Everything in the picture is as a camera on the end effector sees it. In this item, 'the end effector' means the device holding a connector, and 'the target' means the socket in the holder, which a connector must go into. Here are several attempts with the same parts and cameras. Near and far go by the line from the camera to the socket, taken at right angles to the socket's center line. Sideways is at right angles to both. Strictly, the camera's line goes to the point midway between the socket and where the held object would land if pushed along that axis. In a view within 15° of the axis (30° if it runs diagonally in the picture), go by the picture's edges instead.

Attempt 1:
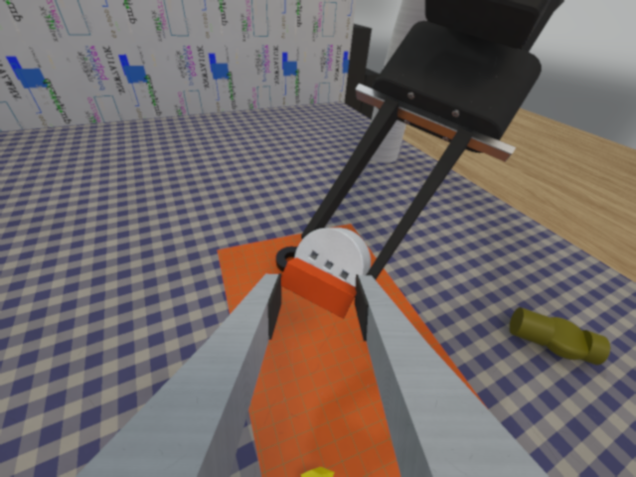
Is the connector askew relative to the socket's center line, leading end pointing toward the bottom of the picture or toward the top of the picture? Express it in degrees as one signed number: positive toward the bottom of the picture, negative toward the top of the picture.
-6.4
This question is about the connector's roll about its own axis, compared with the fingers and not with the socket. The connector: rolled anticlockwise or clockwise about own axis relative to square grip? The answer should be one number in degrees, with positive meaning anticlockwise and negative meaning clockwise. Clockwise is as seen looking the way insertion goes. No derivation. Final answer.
-23.3
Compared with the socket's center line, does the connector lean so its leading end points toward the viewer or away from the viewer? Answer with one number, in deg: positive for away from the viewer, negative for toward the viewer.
5.7
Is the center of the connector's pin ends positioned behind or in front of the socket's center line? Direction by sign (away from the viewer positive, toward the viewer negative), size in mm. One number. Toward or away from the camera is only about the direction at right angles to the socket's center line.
-3.0
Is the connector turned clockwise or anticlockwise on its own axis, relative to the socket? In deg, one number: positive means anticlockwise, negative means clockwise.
4.1
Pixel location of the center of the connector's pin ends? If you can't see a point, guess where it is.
(328, 275)
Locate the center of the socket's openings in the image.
(328, 265)
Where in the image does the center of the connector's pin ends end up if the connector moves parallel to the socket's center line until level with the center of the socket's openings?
(335, 272)
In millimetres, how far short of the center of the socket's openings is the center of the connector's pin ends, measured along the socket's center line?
13.3 mm

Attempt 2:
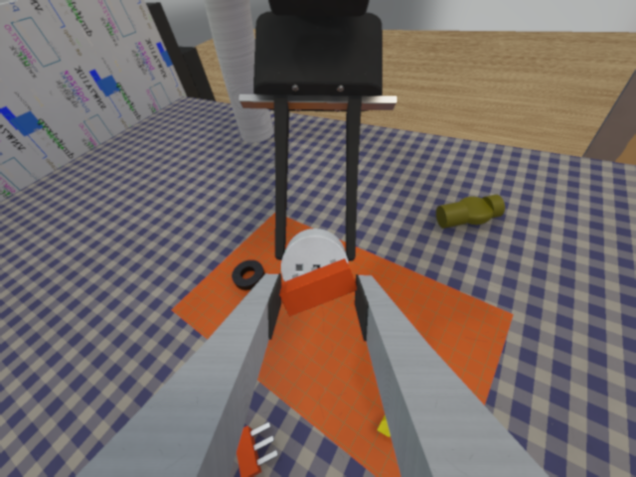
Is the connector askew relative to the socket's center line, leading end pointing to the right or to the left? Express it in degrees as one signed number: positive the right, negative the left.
-4.7
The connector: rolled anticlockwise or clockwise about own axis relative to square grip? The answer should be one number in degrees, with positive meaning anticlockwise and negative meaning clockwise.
21.8
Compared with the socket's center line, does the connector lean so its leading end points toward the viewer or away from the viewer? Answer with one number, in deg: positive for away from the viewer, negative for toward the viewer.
0.3
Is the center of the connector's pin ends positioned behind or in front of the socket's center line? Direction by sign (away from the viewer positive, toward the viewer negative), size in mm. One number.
-9.4
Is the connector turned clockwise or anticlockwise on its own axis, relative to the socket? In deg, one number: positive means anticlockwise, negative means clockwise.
21.8
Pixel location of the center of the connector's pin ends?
(314, 269)
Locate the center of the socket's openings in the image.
(316, 268)
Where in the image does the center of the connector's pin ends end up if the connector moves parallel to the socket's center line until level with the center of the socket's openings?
(315, 255)
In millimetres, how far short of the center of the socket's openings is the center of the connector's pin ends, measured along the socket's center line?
28.8 mm
